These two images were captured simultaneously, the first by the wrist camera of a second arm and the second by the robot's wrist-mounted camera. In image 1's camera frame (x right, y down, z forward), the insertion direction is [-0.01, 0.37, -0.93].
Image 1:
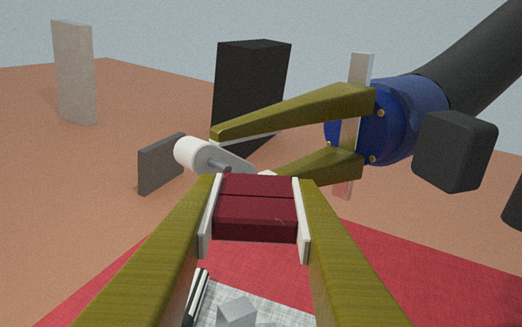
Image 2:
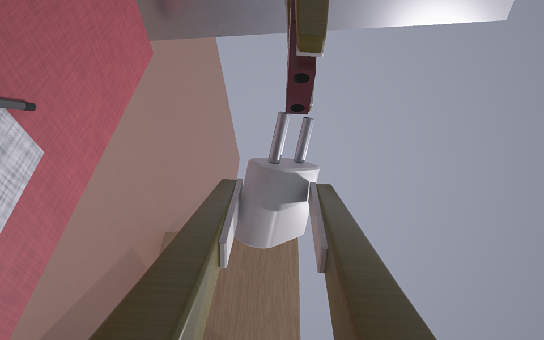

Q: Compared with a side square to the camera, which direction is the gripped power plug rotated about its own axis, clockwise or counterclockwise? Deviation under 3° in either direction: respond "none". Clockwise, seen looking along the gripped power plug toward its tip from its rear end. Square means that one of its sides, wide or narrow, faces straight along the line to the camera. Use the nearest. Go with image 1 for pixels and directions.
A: none

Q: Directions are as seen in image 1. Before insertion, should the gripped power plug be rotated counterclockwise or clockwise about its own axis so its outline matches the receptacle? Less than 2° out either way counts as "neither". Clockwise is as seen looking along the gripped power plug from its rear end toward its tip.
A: clockwise

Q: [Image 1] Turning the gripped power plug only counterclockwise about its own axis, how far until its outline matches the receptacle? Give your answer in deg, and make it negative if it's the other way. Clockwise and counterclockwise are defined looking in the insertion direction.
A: -29

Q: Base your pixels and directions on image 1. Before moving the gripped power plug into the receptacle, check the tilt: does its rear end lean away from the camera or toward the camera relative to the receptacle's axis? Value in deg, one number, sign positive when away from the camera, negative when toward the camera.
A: 12

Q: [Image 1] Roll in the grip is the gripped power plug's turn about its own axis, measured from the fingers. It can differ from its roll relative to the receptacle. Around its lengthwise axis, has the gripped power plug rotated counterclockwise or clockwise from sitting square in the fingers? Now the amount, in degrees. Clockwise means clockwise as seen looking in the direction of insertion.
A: counterclockwise, 32°

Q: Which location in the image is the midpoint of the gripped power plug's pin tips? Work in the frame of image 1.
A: (245,178)

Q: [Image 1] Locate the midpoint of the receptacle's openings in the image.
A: (257,184)

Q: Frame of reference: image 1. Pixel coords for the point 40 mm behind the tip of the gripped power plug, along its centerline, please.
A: (210,161)

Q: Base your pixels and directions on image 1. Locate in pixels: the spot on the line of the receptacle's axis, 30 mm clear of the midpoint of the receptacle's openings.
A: (258,158)

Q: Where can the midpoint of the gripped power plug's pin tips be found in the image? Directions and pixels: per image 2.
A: (297,114)

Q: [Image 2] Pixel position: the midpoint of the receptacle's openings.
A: (299,94)

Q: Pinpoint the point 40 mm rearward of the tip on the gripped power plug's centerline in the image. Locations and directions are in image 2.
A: (274,216)

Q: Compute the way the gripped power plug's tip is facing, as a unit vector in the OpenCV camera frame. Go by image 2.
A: [0.21, -0.96, -0.17]

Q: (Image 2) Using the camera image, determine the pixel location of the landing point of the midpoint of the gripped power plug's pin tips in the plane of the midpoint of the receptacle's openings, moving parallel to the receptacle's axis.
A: (298,102)

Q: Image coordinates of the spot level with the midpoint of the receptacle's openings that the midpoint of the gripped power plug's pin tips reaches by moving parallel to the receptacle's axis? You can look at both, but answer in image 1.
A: (244,183)

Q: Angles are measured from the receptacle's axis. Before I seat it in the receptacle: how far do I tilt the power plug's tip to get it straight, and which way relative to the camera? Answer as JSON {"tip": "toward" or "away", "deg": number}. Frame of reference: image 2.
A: {"tip": "away", "deg": 31}

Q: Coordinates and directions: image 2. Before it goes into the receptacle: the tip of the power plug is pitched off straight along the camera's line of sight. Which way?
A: Toward the lens

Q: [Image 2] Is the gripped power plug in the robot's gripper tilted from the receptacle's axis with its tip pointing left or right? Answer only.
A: right
